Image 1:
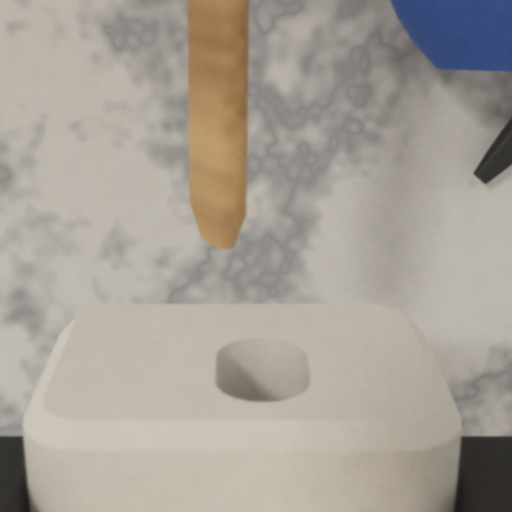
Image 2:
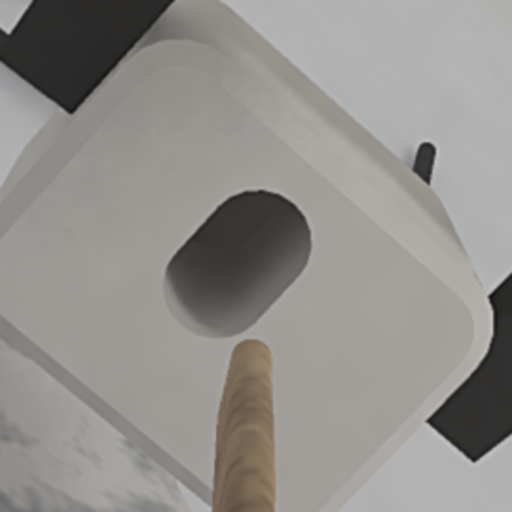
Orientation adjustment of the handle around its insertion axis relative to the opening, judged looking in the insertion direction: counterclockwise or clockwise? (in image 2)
clockwise

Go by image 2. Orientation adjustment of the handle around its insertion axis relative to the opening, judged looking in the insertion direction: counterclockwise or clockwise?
clockwise

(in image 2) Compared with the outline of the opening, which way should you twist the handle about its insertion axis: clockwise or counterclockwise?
Twist it clockwise.

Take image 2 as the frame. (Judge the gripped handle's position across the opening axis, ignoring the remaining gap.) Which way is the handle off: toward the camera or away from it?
Away from the camera, 7 mm.

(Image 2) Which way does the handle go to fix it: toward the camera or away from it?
Toward the camera, 7 mm.
